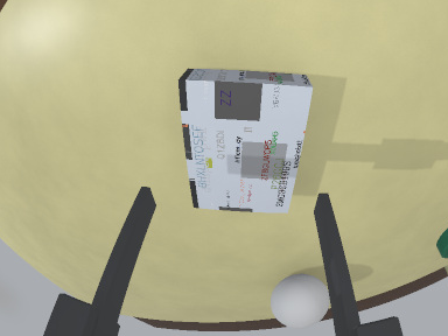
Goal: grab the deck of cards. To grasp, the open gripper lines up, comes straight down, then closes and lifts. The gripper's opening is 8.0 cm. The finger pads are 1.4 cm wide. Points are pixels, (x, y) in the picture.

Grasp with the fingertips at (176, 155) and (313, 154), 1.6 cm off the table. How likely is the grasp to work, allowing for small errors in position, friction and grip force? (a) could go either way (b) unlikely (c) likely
a
